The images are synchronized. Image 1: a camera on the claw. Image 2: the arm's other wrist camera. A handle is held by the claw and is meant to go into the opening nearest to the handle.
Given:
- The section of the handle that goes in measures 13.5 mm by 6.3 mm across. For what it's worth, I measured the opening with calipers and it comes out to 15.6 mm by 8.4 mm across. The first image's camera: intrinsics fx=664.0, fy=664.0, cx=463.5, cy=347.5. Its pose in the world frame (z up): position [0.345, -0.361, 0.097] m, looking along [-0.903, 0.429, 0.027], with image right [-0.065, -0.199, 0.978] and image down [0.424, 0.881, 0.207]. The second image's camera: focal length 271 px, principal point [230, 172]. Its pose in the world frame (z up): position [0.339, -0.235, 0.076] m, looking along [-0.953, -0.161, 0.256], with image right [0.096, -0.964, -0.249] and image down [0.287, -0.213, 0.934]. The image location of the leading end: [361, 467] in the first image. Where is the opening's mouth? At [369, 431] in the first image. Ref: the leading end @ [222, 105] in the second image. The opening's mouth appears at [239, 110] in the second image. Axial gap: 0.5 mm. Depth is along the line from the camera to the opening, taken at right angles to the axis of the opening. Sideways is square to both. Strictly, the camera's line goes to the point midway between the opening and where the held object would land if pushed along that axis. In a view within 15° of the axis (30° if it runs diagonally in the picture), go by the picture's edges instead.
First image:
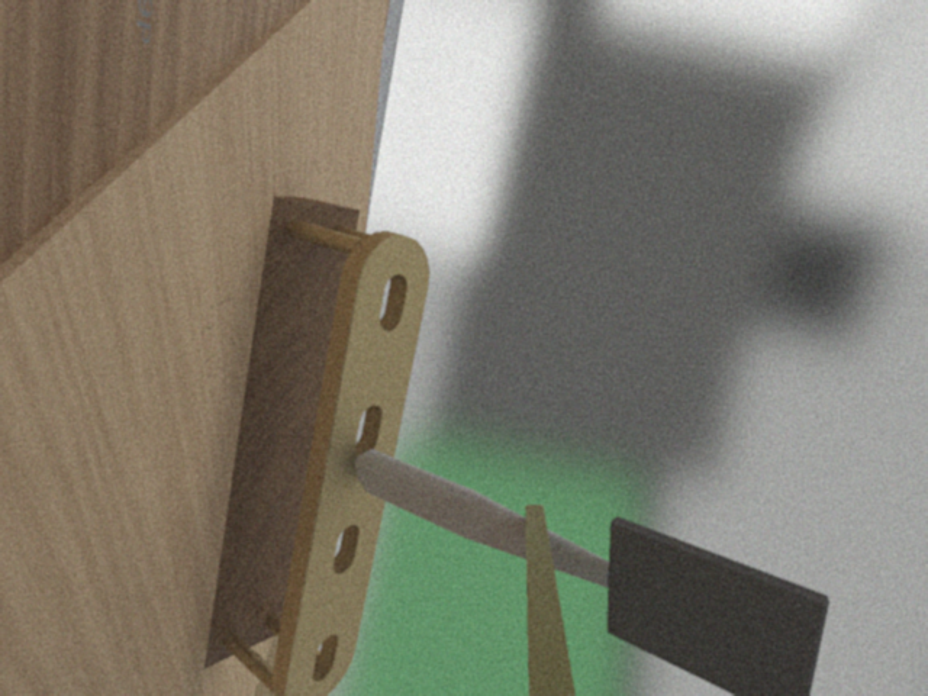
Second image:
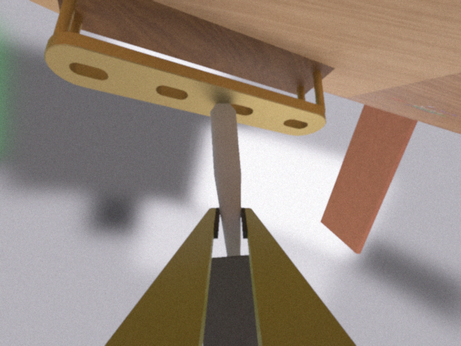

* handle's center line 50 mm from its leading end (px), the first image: [510, 532]
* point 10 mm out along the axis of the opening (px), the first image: [394, 445]
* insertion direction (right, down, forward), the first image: [-0.77, -0.29, 0.57]
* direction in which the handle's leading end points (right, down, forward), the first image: [-0.79, -0.20, 0.58]
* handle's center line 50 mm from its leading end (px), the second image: [229, 199]
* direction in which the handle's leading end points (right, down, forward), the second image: [-0.07, -0.95, 0.29]
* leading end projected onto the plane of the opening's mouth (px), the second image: [222, 104]
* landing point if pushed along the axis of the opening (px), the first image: [359, 466]
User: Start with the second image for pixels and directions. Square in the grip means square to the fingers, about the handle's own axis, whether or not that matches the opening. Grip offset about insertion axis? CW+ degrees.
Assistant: +5°
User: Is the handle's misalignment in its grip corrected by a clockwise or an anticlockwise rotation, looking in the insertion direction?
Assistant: Anticlockwise
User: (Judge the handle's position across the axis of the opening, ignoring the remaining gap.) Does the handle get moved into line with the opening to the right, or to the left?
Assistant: right
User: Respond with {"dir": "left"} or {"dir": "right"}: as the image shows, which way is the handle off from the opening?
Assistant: {"dir": "left"}
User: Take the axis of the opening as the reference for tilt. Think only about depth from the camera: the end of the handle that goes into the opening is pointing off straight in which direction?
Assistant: Toward the camera
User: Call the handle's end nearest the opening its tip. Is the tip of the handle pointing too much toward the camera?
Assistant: Yes
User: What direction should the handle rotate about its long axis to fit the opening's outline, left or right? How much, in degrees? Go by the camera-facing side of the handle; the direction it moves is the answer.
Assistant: right, 18°
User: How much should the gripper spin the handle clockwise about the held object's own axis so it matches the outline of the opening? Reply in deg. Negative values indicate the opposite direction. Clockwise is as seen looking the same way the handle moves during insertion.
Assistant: +18
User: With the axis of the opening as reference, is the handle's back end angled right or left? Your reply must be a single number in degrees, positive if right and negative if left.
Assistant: +5
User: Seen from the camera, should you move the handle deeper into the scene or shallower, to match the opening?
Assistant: Deeper
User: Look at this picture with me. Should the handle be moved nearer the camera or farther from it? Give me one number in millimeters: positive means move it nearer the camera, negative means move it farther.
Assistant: -5.0 mm
